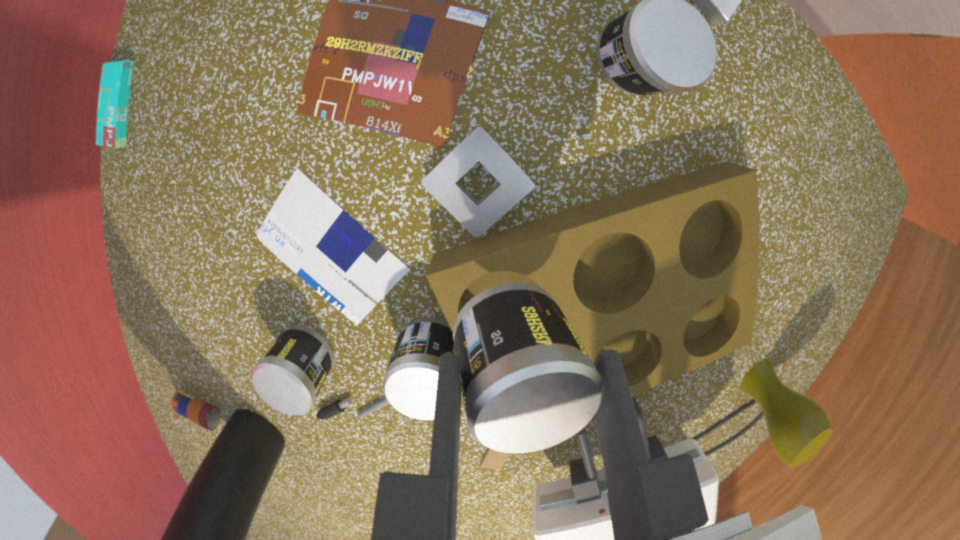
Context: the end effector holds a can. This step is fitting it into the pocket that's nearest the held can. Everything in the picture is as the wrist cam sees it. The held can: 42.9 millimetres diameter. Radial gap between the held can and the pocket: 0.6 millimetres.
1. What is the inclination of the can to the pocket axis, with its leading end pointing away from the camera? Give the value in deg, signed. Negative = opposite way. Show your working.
If it were straight, the can would be seen about 34° from end-on
It's seen about 40° from end-on
Its tail end leans 40 - 34 = 6° further from the camera, so its leading end points nearer to the camera
Answer: -6

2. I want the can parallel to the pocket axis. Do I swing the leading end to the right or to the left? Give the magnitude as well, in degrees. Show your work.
Leading end at (507, 326)
30 mm back along its center line: (527, 381)
If it were straight, that would be at (512, 378)
The difference has a component of 14.0 px to the right
At about 3.09 px/mm, that's 14.0 / 3.09 = 4.5 mm
Its tail end leans asin(4.5 / 30) = 9° that way, so its leading end points to the left
Answer: right, 9°

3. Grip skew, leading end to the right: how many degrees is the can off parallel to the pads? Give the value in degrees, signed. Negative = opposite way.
-9

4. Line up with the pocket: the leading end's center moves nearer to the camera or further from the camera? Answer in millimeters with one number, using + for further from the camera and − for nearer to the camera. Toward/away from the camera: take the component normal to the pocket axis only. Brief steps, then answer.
Leading end at (507, 326), pocket at (502, 311)
Gap along the axis ≈ 32.0 mm
Pushed straight in, it lands at (502, 289)
Its miss has a component of 22.2 px nearer to the camera
Scale that way ≈ 1.8 px/mm
Offset = 22.2 / 1.8 = 12.3 mm
Answer: +12.3
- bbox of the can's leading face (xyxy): [457, 284, 553, 362]
